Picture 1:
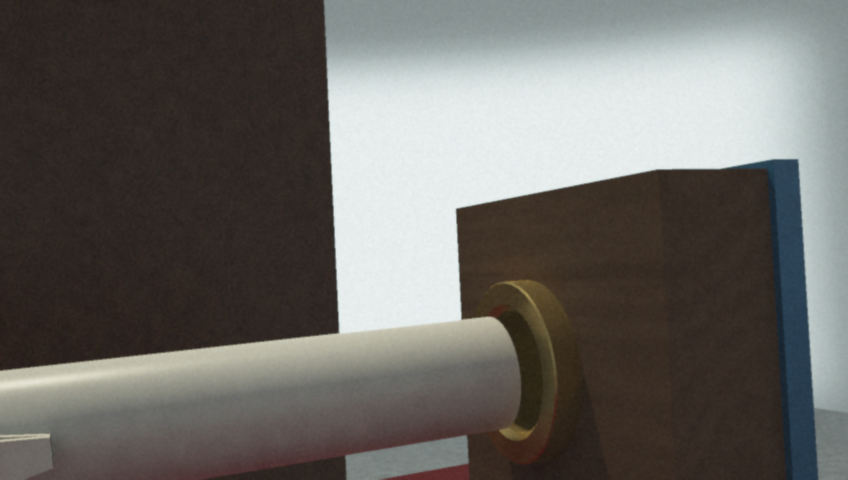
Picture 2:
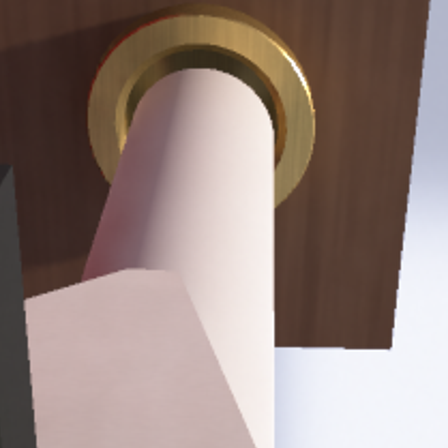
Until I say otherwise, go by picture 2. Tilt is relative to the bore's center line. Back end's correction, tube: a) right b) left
a
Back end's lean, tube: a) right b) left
b
